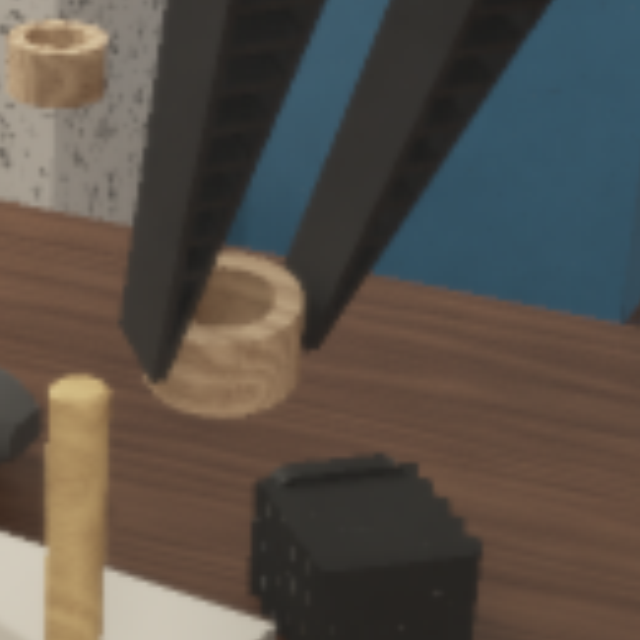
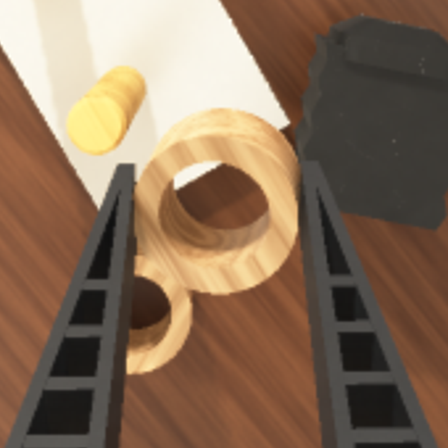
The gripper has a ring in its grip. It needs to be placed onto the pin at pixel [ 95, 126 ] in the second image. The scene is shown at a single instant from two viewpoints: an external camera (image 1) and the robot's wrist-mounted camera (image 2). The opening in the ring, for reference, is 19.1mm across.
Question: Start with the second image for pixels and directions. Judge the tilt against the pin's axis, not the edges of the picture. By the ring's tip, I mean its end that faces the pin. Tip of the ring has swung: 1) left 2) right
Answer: 2

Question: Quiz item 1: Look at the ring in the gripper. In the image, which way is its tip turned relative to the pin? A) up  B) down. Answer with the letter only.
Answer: A

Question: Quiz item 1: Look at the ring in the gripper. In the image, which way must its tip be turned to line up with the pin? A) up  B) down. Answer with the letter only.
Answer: B

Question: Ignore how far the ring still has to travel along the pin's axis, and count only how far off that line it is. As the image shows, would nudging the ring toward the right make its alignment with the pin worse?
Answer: Yes

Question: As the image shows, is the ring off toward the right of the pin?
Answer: Yes

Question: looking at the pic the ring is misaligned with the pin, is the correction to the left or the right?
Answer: to the left

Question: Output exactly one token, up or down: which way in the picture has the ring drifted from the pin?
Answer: down
